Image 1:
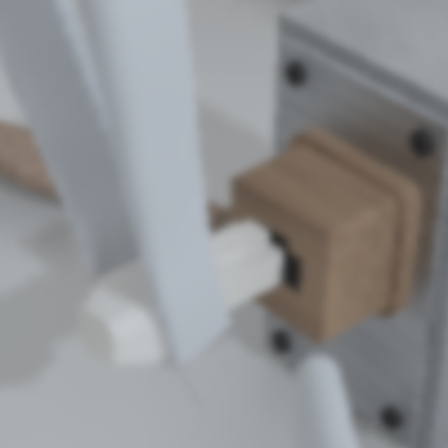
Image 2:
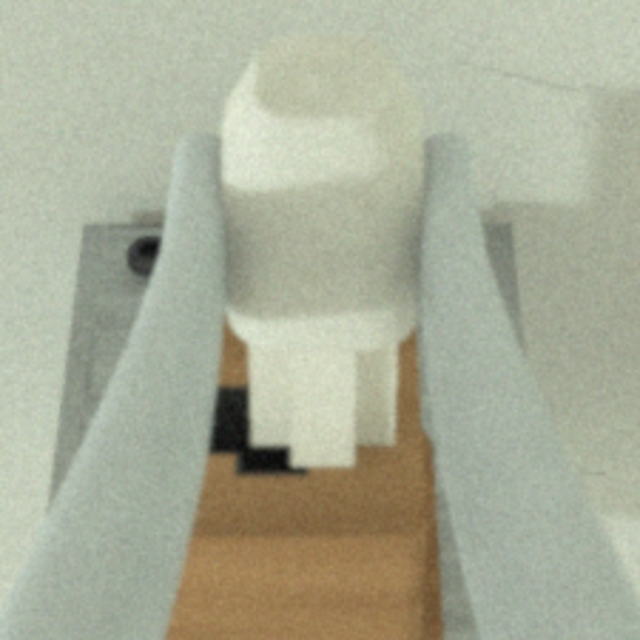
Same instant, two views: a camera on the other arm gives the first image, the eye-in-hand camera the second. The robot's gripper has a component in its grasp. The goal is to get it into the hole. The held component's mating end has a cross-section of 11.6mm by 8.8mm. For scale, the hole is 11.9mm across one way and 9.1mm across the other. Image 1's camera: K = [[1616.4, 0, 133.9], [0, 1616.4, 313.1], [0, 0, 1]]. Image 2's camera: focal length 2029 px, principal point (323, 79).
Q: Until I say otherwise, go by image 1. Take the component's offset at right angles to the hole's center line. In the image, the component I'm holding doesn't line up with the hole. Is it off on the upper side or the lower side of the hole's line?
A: upper
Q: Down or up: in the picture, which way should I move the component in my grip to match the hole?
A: down
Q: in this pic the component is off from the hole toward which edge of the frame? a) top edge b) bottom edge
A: a
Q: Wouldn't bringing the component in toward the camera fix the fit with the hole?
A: Yes
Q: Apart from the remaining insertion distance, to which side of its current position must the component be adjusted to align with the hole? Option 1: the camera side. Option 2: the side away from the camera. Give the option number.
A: 1
